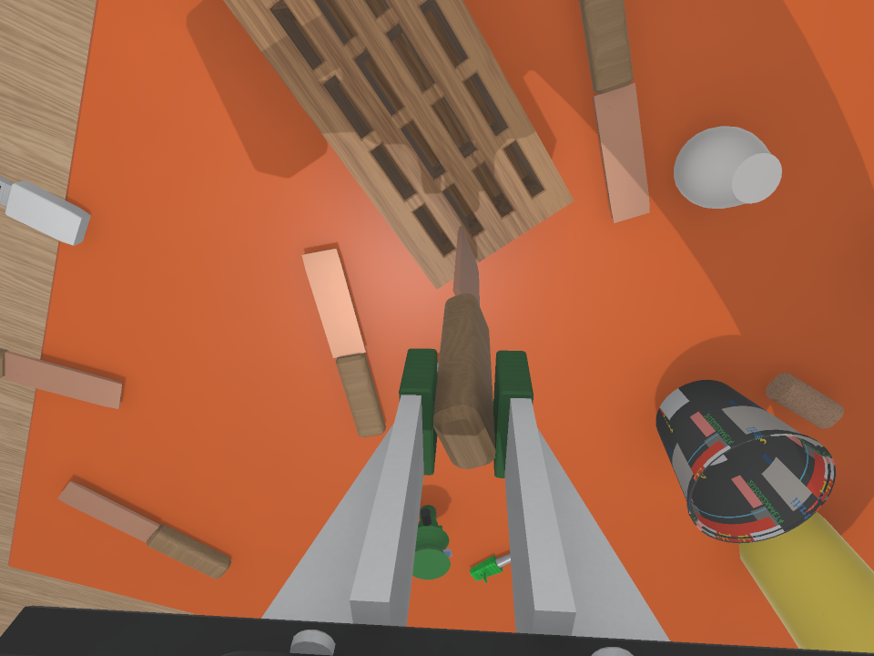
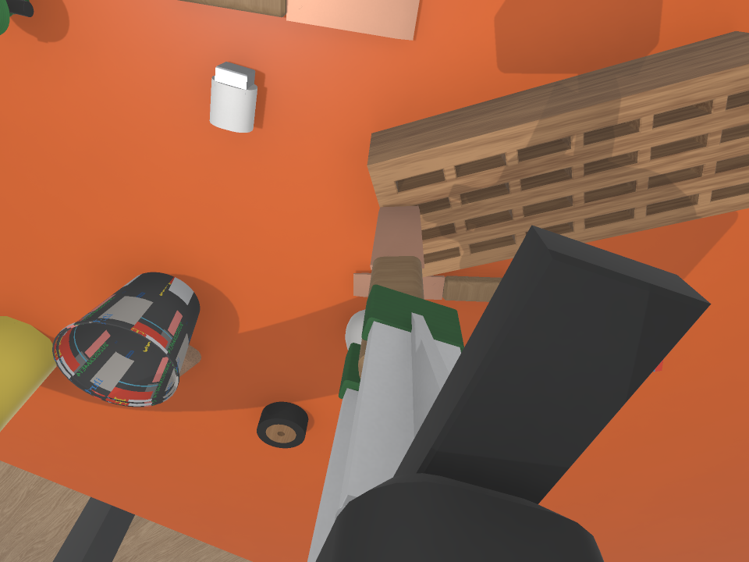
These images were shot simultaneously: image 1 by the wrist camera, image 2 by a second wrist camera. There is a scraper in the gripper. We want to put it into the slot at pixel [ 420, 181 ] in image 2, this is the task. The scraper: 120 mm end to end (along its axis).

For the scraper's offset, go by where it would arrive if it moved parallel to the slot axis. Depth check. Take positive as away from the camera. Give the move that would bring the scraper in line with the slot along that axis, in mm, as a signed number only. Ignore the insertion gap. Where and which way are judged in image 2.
-10.6
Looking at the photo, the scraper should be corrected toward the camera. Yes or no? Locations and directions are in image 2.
Yes
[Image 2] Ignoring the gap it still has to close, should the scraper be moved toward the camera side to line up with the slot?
Yes
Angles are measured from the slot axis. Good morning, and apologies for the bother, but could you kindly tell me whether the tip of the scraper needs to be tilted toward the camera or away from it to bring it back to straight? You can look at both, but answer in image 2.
Toward
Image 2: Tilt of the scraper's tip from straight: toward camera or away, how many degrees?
Away, 6°
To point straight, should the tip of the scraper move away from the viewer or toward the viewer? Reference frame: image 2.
toward
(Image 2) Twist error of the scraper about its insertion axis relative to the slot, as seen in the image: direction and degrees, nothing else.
clockwise 12°
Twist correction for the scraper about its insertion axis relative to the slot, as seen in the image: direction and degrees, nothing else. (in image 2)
counterclockwise 12°
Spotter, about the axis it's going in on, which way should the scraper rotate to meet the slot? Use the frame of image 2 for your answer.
Counterclockwise
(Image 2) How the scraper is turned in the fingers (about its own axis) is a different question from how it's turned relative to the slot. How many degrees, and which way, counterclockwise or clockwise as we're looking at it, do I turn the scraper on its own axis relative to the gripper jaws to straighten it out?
21 degrees clockwise
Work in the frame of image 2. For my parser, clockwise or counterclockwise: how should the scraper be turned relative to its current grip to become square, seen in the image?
clockwise
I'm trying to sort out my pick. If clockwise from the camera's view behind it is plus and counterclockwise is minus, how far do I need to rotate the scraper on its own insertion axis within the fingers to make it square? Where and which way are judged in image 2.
21°
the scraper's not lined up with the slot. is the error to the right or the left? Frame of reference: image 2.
to the left
